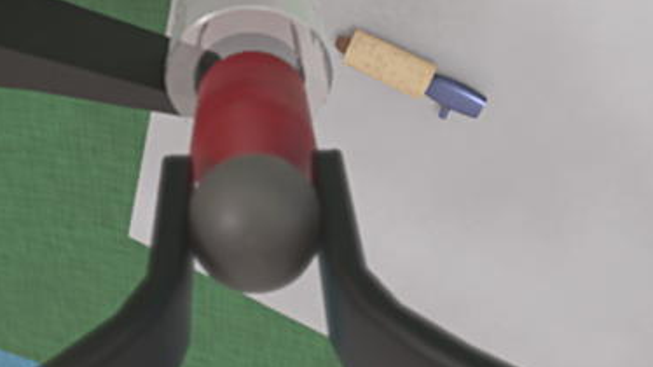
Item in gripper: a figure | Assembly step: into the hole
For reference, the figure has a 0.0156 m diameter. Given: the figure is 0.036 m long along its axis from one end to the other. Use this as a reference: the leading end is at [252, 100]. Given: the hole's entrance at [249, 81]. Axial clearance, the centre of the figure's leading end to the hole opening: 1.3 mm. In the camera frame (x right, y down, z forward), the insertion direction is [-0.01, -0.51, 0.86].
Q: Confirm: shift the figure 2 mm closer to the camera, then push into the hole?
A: Not yet. Tilt the figure's tail end 9 deg farther from the camera, pivoting on its leading end. Then make that move, and guide it straight in.
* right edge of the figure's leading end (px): [303, 98]
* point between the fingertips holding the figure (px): [252, 178]
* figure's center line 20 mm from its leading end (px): [253, 175]
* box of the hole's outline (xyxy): [193, 32, 305, 126]
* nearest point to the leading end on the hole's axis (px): [249, 86]
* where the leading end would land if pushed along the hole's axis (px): [252, 94]
